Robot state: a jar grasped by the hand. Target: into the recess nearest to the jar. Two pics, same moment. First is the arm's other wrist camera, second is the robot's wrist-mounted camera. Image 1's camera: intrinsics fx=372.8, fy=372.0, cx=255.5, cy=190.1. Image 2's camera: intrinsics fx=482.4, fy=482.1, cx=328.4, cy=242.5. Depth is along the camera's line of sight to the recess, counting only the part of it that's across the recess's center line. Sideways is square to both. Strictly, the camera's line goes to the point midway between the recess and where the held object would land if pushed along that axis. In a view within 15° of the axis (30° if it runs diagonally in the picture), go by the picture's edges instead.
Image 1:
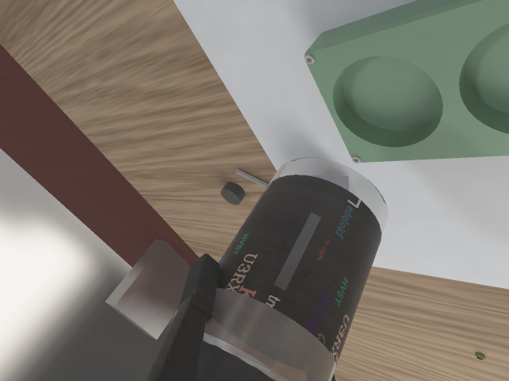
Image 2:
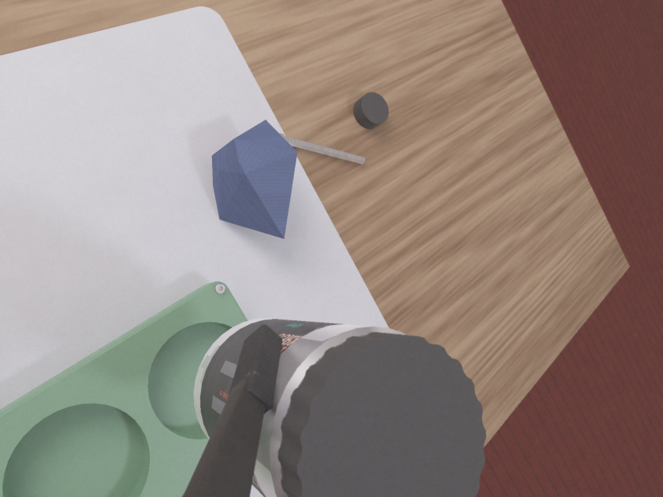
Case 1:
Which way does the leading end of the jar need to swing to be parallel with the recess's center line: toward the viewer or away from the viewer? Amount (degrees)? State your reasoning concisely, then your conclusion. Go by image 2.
Leading end at (261, 386)
50 mm back along its center line: (308, 408)
If it were straight, that would be at (313, 400)
The difference has a component of 2.5 px toward the viewer
At about 2.46 px/mm, that's 2.5 / 2.46 = 1.0 mm
Its tail end leans asin(1.0 / 50) = 1° that way, so its leading end points away from the viewer
Final answer: Toward, 1°

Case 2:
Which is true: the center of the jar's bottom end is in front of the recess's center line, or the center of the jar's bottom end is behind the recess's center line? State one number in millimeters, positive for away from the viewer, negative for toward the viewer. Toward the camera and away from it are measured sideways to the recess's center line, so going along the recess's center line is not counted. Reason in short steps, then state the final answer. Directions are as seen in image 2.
Image 2: leading end at (261, 386), recess at (207, 379)
Image 1: leading end at (328, 200), recess at (383, 105)
Let g be the gap along the axis, d the offset away from image 2's camera, and s the offset downward in image 2
s ≈ -4.0 mm
In image 2 it looks 23.6 mm out along the axis: 0.29 g + 0.96 d + 0.02 s = 23.6
In image 1 it looks 52.8 mm out along the axis: 0.64 g - 0.16 d - 0.76 s = 52.8
Solving: g = 78.0 mm, d = 1.1 mm
Final answer: 1.1
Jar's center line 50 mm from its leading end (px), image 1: (289, 280)
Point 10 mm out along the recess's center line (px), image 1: (378, 115)
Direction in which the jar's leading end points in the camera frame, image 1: [0.46, -0.70, 0.55]
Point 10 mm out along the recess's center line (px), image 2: (212, 380)
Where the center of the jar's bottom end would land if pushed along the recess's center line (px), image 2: (211, 373)
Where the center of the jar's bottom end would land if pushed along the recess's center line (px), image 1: (378, 108)
